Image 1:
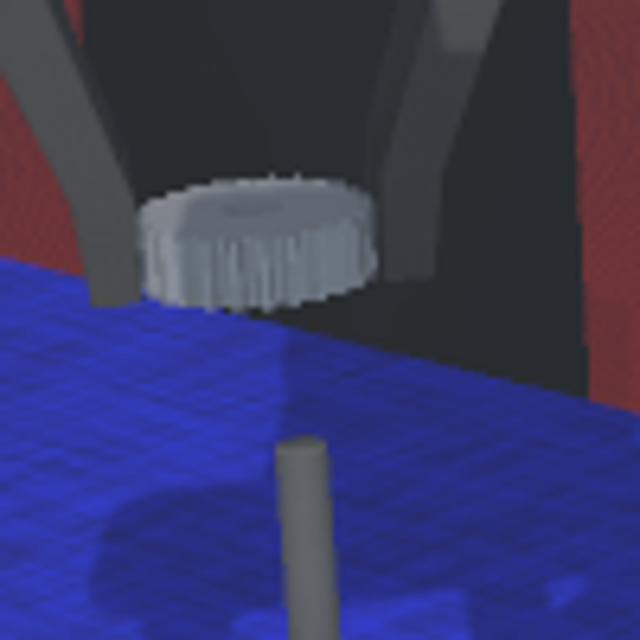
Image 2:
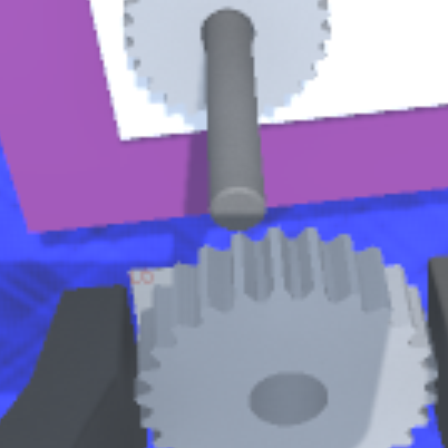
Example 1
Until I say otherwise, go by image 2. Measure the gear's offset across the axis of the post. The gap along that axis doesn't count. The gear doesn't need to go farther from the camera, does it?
Yes, it does.

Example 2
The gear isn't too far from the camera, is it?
No, it isn't.

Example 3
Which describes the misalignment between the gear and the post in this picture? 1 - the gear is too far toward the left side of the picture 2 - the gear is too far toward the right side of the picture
2
